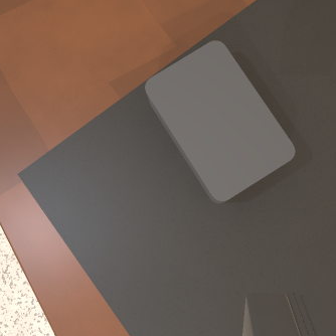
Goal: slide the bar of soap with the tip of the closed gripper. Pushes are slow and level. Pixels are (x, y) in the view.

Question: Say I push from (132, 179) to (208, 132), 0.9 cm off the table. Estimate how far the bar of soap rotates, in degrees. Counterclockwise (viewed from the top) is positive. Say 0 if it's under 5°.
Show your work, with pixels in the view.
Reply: In the view, it goes mostly right.
The center of mass is at (217, 124).
The push's line passes through the center of mass.
Pushing right, through the center of mass, slides it with almost no turn.
Answer: 0
